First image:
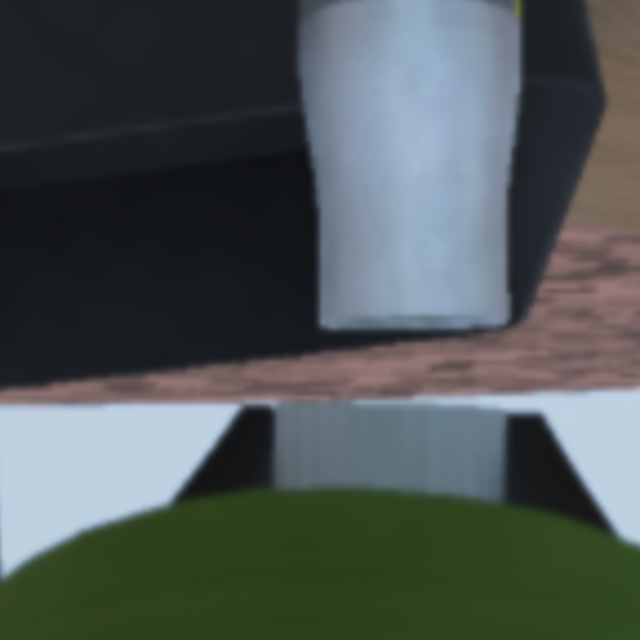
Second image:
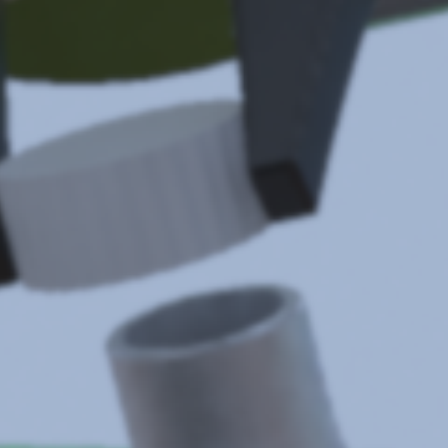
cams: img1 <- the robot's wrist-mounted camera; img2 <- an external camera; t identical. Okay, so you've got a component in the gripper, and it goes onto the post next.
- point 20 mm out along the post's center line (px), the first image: (417, 488)
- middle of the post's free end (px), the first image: (414, 325)
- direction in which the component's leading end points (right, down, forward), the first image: [0.02, -0.98, 0.17]
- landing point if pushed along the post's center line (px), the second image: (170, 337)
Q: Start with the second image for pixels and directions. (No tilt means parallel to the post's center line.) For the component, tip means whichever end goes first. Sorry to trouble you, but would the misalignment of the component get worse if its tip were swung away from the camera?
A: No
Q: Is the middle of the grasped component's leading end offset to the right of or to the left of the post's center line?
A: left
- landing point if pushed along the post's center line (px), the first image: (389, 327)
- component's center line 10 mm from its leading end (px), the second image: (124, 164)
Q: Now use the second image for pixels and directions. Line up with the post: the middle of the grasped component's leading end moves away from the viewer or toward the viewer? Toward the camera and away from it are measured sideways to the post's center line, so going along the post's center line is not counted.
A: away
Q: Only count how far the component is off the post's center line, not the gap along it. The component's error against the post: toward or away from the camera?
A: Toward
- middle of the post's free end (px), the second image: (203, 318)
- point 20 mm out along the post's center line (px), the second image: (160, 150)
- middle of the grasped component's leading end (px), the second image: (148, 251)
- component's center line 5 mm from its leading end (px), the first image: (389, 447)
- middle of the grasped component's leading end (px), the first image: (390, 407)
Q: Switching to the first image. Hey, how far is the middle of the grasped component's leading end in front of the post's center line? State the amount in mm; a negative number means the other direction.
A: -4.6
